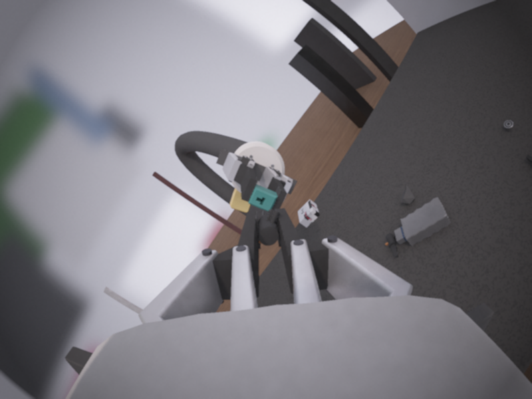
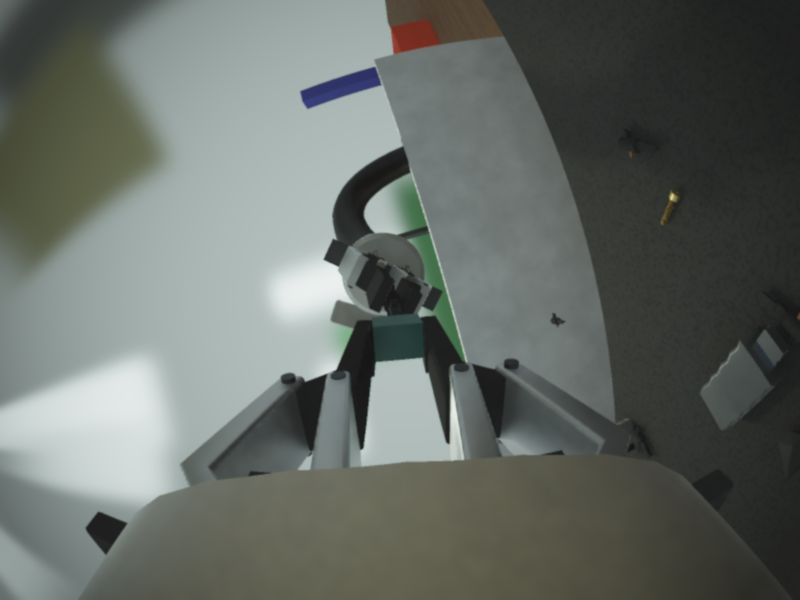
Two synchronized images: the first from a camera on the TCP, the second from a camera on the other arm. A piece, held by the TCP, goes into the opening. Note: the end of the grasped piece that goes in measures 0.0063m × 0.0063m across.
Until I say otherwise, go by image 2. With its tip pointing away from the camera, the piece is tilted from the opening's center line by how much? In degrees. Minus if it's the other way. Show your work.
Tip at (396, 313)
30 mm back along its center line: (392, 302)
If it were straight, that would be at (392, 301)
The difference has a component of 1.3 px further from the camera
At about 1.51 px/mm, that's 1.3 / 1.51 = 0.9 mm
Its rear end leans asin(0.9 / 30) = 2° that way, so its tip points nearer to the camera
Final answer: -2

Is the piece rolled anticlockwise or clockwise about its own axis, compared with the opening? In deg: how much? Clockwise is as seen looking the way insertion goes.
3° anticlockwise
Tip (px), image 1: (266, 212)
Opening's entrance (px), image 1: (260, 200)
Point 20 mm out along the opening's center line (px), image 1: (260, 207)
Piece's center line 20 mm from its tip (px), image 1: (267, 220)
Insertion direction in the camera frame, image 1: [-0.05, -0.28, 0.96]
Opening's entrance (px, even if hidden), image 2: (391, 329)
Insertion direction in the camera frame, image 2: [0.11, 0.24, -0.97]
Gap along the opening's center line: 25.8 mm
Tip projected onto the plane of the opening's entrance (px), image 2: (401, 328)
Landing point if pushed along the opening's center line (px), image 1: (265, 202)
